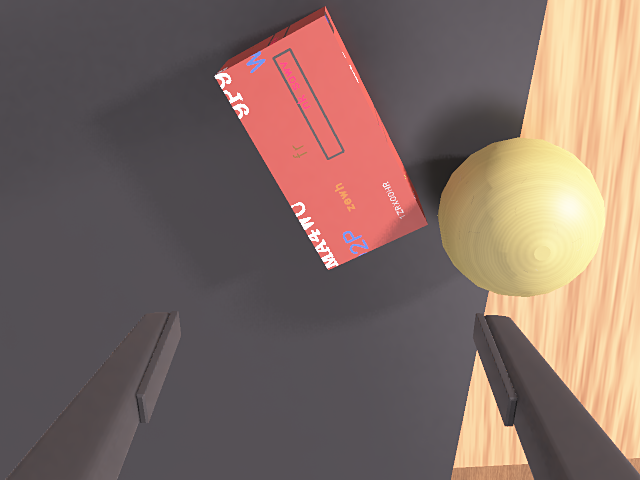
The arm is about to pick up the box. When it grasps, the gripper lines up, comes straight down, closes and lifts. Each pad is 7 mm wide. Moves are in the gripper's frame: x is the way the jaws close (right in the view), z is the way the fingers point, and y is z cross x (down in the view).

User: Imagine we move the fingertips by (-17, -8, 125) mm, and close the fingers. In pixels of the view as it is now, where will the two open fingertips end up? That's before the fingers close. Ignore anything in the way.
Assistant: (201, 139) and (370, 140)

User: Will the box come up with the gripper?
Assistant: No
